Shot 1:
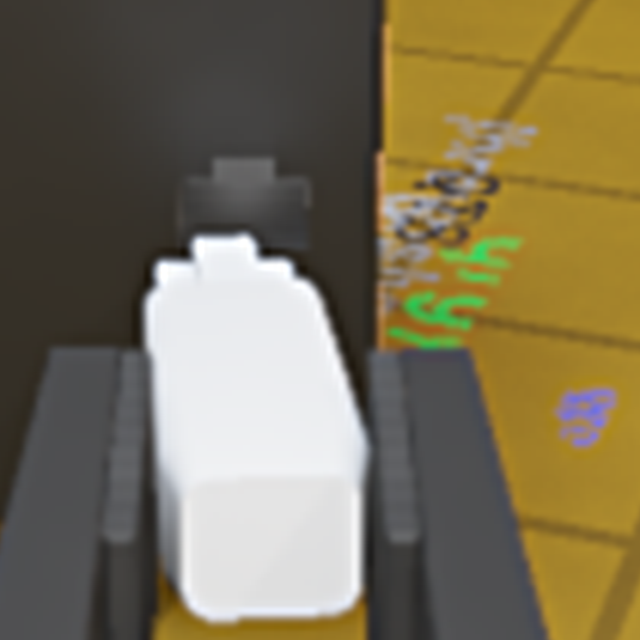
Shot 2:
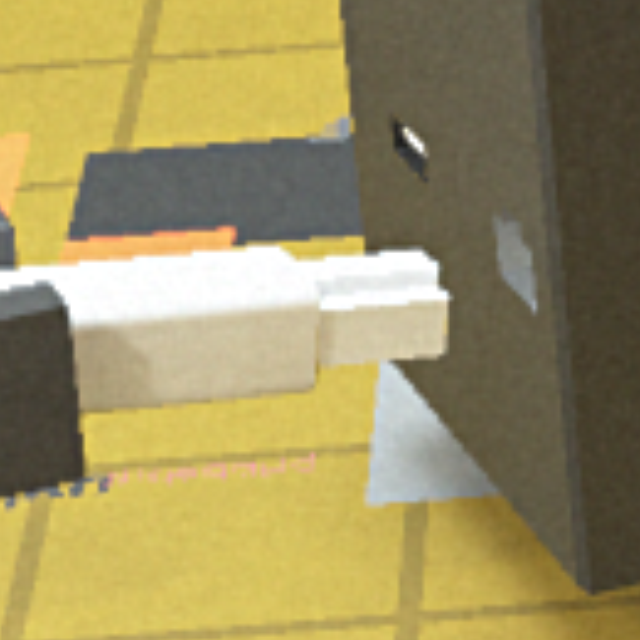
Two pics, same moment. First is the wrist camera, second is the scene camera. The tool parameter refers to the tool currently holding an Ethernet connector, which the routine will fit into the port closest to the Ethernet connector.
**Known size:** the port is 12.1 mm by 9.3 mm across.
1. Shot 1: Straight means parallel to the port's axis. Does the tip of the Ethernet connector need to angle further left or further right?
Further right
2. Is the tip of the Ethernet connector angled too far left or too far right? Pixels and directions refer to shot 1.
Too far left
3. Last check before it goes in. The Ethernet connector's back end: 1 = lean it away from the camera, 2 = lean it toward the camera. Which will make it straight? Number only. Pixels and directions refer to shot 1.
1
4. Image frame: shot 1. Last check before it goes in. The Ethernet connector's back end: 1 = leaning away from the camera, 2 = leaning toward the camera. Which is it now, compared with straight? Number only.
2
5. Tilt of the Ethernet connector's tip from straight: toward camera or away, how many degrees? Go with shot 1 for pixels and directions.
Away, 10°
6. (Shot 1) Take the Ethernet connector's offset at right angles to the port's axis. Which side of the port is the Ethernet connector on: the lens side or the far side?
the far side
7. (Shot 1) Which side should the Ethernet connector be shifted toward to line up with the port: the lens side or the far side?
the lens side
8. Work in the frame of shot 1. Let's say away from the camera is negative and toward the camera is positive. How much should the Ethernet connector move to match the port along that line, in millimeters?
+3.8 mm
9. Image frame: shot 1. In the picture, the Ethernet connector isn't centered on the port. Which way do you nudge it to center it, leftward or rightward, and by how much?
Rightward, 1.7 mm
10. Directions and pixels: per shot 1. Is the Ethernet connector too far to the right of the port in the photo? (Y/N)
N
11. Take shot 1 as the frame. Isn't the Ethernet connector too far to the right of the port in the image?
No
